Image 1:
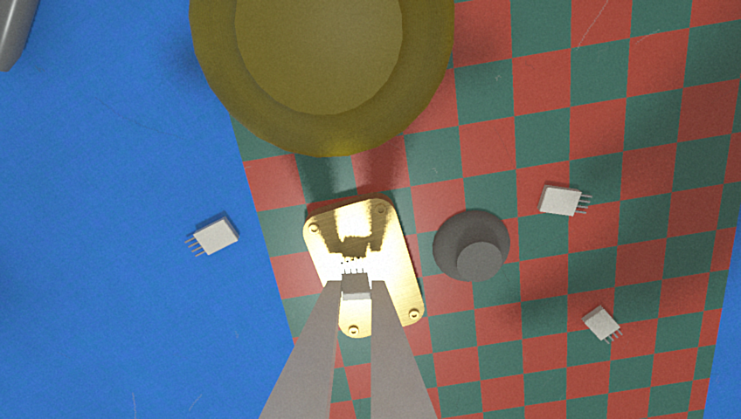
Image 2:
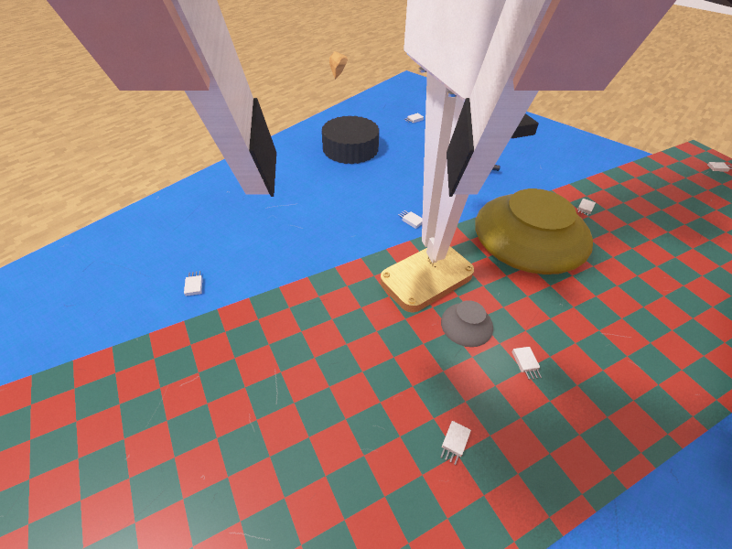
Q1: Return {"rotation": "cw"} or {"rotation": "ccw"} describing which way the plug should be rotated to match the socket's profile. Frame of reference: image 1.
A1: {"rotation": "ccw"}

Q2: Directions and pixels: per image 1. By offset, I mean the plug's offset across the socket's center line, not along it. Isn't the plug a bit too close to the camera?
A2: No

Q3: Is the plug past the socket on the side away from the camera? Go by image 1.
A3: Yes

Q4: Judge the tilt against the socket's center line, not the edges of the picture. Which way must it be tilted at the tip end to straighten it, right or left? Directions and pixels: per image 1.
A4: right

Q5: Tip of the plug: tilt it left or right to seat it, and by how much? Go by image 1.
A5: Right by 3°

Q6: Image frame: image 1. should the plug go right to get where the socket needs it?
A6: no

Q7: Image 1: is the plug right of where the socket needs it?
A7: yes
